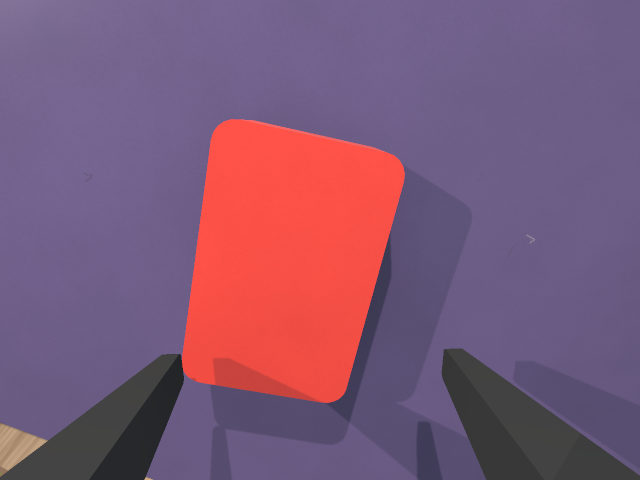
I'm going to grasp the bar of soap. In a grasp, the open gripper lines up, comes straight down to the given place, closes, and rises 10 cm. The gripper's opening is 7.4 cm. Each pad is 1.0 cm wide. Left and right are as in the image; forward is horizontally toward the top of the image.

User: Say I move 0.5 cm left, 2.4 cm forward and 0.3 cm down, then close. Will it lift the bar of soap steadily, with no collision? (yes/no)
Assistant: no

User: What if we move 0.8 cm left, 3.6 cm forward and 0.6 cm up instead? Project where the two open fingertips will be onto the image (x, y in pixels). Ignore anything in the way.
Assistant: (128, 250) and (433, 246)

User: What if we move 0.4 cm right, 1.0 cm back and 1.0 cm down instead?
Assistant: (208, 375) and (441, 370)

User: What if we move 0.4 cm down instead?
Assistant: (186, 359) and (438, 354)

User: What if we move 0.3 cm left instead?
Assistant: (171, 366) and (432, 361)

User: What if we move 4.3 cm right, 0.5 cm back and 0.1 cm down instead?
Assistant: (332, 377) and (583, 372)

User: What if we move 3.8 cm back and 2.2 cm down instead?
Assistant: (212, 419) and (413, 415)
